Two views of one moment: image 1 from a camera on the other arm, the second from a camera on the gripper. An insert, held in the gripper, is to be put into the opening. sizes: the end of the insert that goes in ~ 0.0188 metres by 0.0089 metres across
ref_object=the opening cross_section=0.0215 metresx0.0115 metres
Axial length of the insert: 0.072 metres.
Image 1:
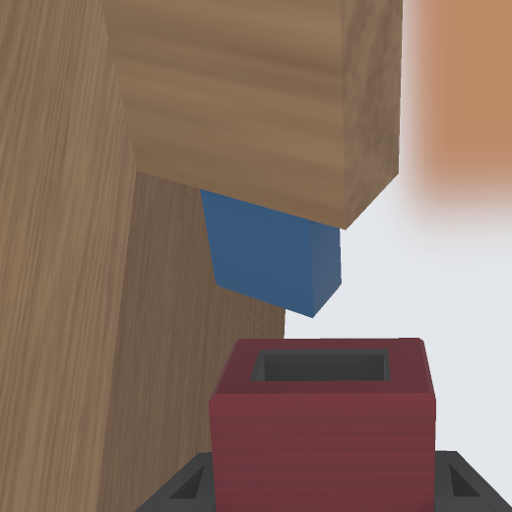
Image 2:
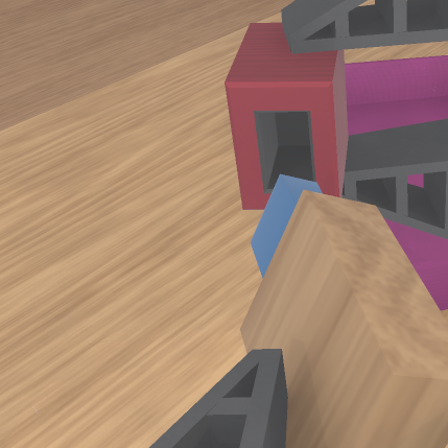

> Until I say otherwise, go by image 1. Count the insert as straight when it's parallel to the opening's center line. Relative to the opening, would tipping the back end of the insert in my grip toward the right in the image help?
Yes

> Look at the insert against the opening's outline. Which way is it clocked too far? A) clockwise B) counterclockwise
A

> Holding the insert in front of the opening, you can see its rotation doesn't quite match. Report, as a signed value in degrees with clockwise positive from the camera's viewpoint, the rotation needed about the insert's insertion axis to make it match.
-27 degrees

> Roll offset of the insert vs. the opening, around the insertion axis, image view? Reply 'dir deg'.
cw 27

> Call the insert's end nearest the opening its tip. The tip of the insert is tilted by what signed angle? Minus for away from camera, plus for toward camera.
-20°

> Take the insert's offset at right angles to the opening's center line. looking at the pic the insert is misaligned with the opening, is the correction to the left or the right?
to the right

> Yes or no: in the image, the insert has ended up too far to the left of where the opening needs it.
Yes

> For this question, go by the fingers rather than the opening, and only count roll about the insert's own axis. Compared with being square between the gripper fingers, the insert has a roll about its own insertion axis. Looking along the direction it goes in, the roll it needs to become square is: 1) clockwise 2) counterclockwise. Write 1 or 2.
2
